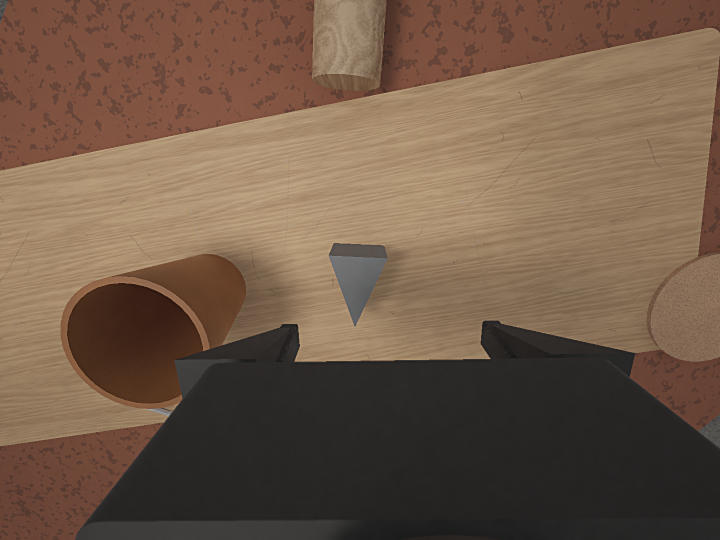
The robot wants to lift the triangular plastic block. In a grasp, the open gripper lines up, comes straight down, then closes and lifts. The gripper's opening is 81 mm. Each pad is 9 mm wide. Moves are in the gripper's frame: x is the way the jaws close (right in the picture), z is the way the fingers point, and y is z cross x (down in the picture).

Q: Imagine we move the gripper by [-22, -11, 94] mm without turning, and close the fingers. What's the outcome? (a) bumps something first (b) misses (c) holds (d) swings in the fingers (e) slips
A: c

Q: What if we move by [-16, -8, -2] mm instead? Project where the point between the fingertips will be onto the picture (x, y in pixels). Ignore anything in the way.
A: [353, 319]

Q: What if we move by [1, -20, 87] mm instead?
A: [382, 247]

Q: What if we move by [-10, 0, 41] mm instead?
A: [366, 300]

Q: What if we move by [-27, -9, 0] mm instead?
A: [327, 316]

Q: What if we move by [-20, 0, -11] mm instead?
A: [343, 348]

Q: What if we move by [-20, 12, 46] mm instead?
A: [349, 316]

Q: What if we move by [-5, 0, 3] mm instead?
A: [377, 331]

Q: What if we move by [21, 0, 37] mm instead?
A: [422, 302]
